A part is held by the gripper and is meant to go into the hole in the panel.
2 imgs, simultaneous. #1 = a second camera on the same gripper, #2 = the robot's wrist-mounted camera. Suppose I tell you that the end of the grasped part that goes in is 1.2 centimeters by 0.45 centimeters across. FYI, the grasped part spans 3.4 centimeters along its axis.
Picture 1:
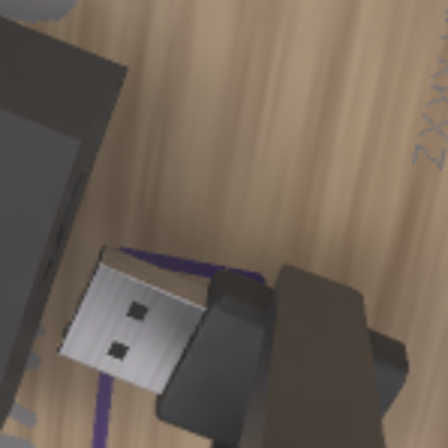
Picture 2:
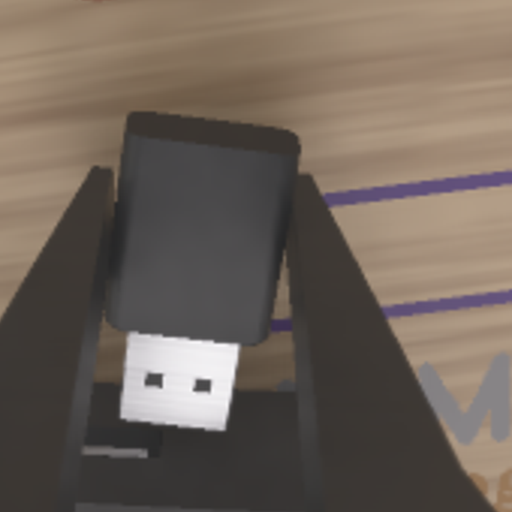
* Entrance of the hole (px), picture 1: (63, 226)
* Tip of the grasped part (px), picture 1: (79, 298)
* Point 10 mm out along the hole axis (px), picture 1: (155, 262)
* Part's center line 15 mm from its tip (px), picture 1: (211, 353)
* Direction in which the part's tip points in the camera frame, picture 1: [-0.88, -0.41, -0.25]
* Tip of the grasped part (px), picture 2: (172, 415)
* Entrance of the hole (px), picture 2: (106, 440)
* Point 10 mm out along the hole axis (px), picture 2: (106, 369)
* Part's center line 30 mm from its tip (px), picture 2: (208, 165)
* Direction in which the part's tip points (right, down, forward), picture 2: [-0.12, 0.89, 0.45]
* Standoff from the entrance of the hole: 4 mm
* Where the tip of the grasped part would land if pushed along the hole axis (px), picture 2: (171, 442)
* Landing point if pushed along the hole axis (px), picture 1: (43, 284)
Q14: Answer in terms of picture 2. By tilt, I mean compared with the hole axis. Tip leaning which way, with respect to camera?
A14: Toward the camera.
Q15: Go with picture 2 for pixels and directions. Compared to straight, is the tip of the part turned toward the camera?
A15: Yes
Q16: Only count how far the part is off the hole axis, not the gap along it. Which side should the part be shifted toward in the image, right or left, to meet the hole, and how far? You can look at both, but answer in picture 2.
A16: Left, 7 mm
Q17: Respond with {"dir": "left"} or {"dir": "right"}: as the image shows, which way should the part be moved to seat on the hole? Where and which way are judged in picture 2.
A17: {"dir": "left"}
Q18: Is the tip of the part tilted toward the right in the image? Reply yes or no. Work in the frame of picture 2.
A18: no
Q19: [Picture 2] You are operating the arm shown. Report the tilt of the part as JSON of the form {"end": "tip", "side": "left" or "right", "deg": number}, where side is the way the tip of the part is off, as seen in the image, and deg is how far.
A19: {"end": "tip", "side": "left", "deg": 5}
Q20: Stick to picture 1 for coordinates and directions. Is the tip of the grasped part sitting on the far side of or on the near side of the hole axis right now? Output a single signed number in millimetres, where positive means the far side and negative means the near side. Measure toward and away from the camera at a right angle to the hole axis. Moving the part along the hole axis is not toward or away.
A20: 4
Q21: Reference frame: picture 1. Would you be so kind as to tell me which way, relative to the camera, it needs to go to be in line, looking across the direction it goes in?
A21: Toward the camera
